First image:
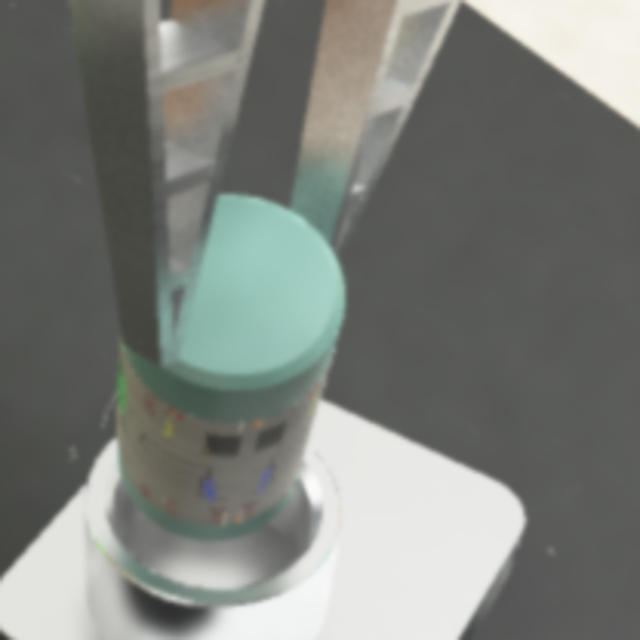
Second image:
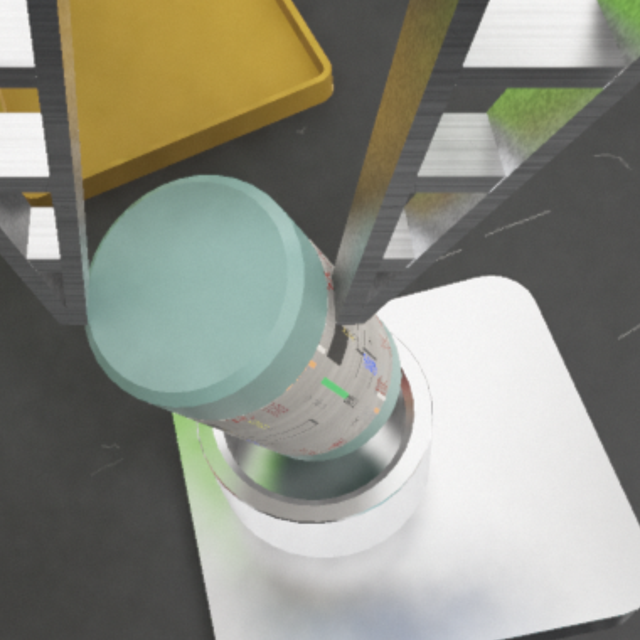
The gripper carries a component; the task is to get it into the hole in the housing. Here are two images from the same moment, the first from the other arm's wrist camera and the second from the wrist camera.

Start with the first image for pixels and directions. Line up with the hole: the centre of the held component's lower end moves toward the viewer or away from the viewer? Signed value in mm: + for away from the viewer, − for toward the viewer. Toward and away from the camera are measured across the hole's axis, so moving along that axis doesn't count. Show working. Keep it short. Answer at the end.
The first image: bottom at (207, 457), hole at (212, 499)
The second image: bottom at (316, 376), hole at (310, 408)
Let g be the gap along the axis, d the offset away from the first image's camera, and s the offset to the right in the first image
s ≈ -1.9 mm
In the first image it looks 8.9 mm out along the axis: 0.65 g + 0.76 d = 8.9
In the second image it looks 3.0 mm across the axis (right is positive): 0.86 d + 0.5 s = 3.0
Solving: g = 8.3 mm, d = 4.6 mm
So: -4.6
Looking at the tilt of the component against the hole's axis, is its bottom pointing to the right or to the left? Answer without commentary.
left
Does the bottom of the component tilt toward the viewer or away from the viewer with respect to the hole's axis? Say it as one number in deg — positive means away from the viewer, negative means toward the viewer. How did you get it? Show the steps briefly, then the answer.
Bottom at (207, 457)
50 mm back along its center line: (223, 350)
If it were straight, that would be at (222, 287)
The difference has a component of 53.9 px toward the viewer
At about 3.54 px/mm, that's 53.9 / 3.54 = 15.2 mm
Its tail end leans asin(15.2 / 50) = 18° that way, so its bottom points away from the viewer
So: 18
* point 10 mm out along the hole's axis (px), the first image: (215, 469)
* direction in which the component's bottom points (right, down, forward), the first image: [0.00, 0.51, 0.86]
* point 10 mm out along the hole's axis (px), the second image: (306, 391)
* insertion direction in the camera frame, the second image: [0.25, 0.48, 0.84]
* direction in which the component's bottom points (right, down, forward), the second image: [0.46, 0.26, 0.85]
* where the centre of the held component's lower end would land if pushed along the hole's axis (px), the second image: (319, 391)
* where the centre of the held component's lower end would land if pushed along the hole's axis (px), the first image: (205, 483)
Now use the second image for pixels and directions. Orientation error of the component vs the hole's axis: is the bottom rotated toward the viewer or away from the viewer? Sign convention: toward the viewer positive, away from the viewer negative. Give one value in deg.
-11
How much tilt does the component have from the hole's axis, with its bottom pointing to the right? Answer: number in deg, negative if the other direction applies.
14
